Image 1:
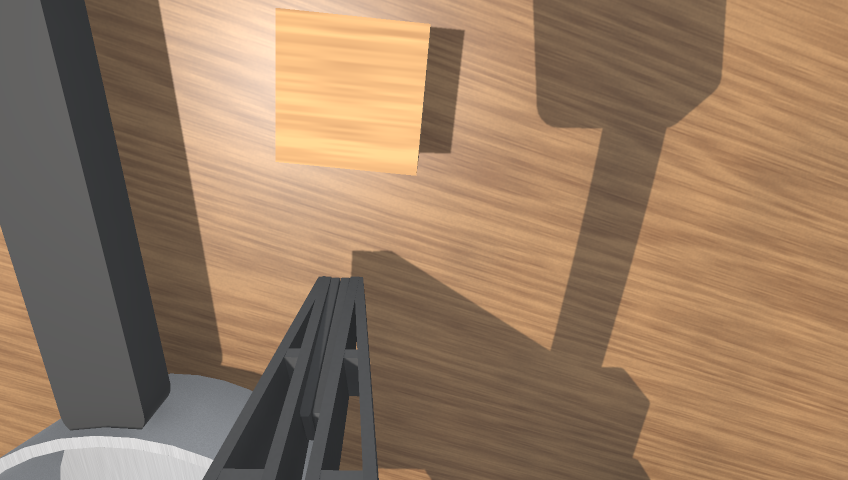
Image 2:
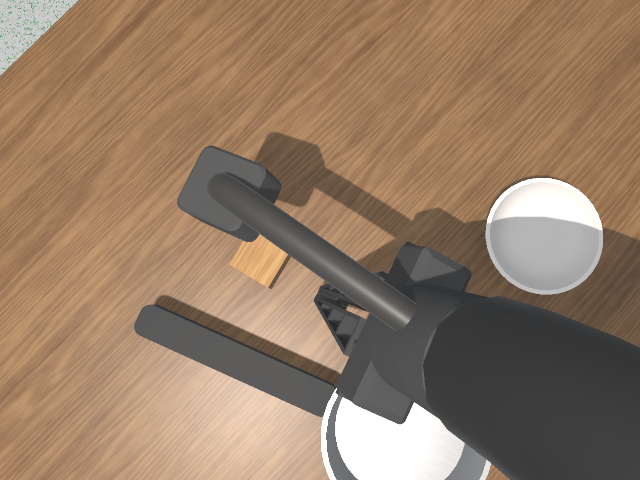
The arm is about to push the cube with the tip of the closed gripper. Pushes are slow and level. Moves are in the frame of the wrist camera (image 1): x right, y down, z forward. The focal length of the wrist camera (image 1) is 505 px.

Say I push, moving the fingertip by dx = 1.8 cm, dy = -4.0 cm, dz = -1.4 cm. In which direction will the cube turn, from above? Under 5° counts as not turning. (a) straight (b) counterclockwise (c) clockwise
b
